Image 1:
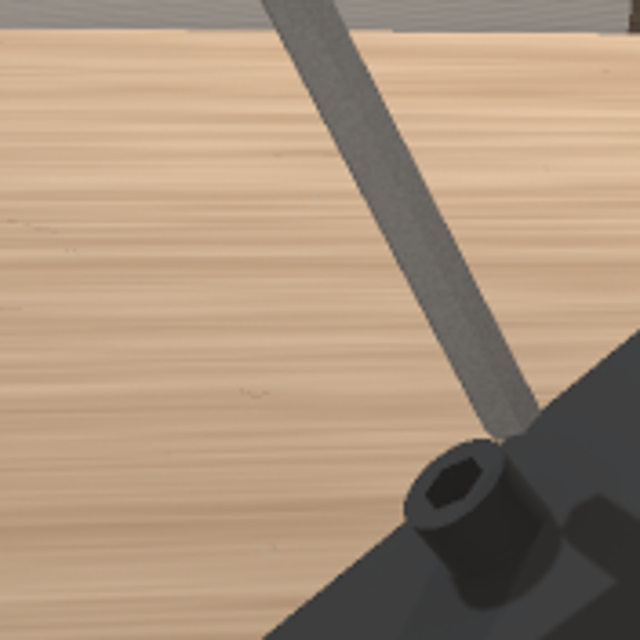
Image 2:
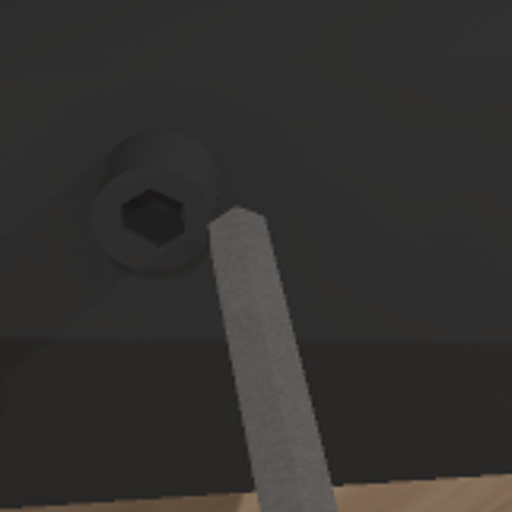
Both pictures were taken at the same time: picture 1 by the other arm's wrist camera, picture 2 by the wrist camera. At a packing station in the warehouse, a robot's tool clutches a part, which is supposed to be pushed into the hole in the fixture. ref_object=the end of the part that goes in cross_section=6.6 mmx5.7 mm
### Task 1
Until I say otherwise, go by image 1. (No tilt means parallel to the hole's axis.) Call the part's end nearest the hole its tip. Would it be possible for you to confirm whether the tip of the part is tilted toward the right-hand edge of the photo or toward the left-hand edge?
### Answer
It is tilted toward the left-hand edge.

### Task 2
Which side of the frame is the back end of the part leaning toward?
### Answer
Right
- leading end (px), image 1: (514, 422)
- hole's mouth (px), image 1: (453, 483)
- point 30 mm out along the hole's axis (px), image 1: (287, 282)
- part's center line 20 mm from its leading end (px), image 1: (434, 268)
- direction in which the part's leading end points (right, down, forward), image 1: [0.46, 0.78, 0.43]
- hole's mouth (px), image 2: (152, 219)
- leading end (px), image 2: (237, 231)
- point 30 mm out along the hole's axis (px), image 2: (116, 397)
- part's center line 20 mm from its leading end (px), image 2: (261, 341)
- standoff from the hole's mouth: 2 mm
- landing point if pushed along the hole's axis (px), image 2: (237, 223)
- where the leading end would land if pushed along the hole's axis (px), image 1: (522, 433)

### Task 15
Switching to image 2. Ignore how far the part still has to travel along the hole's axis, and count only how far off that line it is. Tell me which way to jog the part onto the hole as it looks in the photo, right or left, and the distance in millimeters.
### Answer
Left, 9 millimeters

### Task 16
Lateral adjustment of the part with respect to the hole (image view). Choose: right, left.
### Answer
Left
